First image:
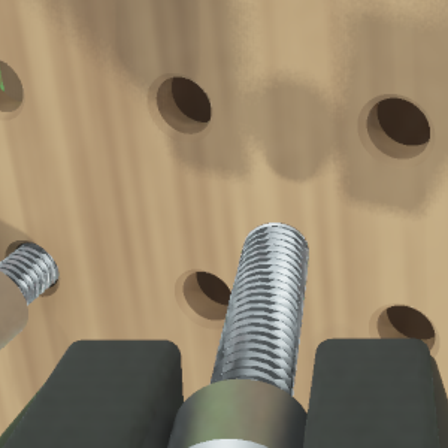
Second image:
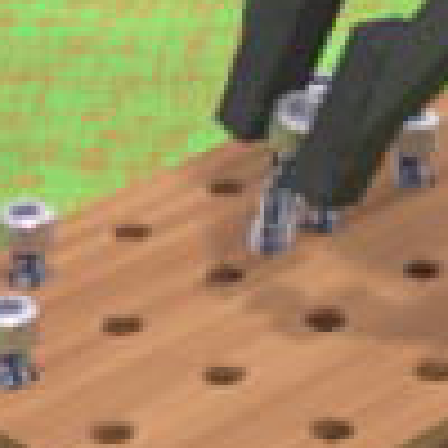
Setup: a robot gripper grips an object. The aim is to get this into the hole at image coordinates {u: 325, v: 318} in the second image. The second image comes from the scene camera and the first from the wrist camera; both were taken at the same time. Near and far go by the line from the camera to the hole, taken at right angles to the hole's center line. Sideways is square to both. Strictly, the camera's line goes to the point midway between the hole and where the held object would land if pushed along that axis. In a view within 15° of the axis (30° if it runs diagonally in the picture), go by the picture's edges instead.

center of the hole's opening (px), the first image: [395, 131]
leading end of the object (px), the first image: [276, 249]
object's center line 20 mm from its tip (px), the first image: [256, 361]
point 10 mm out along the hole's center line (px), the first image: [368, 166]
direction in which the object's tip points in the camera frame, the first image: [0.00, -0.40, 0.92]
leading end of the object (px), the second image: [267, 245]
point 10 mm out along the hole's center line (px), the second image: [325, 278]
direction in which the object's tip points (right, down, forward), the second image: [-0.14, 0.73, 0.67]
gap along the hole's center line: 18.0 mm
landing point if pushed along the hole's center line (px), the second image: [269, 318]
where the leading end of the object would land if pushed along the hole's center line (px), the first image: [333, 179]
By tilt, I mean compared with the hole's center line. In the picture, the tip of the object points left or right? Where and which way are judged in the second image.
left
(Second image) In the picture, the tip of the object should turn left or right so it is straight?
right
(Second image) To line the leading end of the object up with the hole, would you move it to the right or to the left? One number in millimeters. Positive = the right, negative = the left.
12.0
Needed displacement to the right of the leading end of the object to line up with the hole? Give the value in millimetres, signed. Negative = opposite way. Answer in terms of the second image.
12.0
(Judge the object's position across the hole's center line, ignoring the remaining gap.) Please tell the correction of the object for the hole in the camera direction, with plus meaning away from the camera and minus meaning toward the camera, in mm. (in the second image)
-0.6 mm
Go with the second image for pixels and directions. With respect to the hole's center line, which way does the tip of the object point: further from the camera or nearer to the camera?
further
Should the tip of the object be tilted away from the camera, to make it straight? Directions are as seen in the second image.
No
